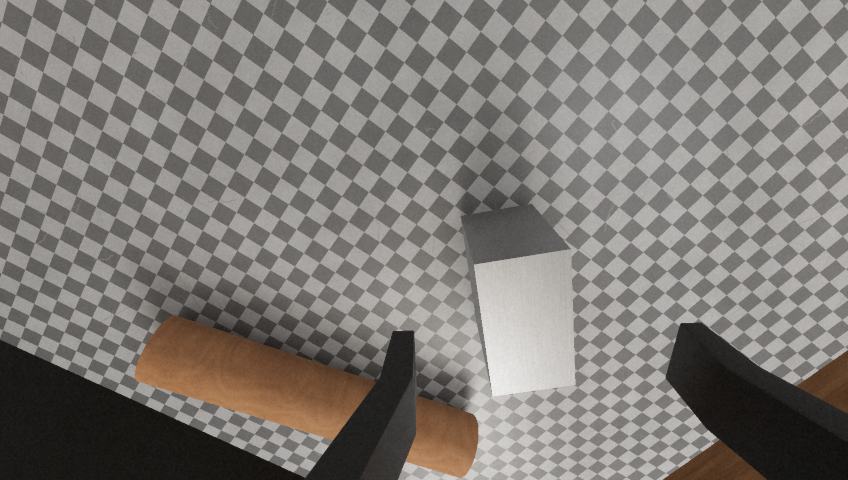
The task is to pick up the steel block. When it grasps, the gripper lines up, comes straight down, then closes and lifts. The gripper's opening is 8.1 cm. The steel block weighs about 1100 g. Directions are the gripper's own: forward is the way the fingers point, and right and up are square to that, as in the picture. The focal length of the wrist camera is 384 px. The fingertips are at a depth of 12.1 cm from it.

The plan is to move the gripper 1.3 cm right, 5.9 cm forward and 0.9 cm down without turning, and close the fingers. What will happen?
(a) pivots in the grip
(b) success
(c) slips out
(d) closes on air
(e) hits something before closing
b

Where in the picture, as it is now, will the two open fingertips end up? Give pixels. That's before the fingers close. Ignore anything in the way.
[446, 288] and [620, 283]

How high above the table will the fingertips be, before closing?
3.1 cm

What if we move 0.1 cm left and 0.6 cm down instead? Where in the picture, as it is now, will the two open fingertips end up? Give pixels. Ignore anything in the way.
[414, 374] and [666, 367]

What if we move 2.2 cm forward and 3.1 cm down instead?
[419, 382] and [622, 377]

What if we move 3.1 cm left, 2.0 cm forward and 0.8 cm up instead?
[328, 303] and [555, 297]

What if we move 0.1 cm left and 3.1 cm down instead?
[417, 429] and [651, 423]
